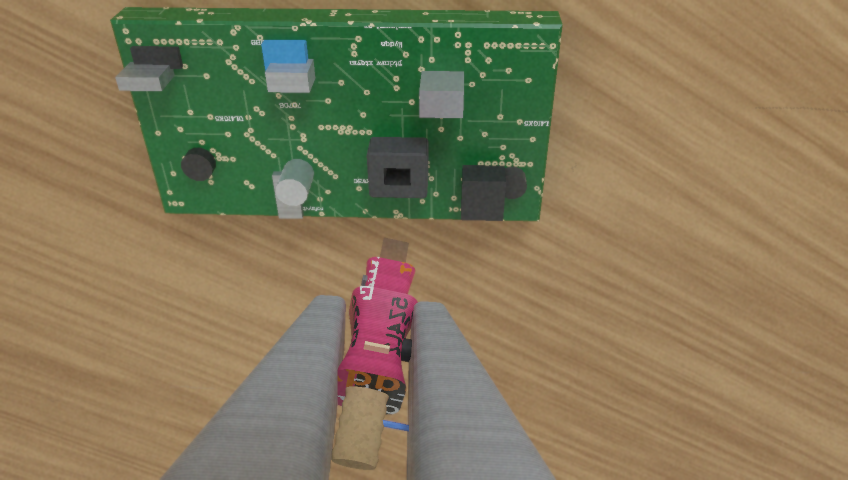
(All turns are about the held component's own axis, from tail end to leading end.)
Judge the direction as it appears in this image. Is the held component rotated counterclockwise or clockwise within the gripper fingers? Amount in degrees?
clockwise, 5.8°
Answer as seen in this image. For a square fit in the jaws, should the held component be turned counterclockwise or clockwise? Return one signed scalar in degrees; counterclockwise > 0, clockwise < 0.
5.8
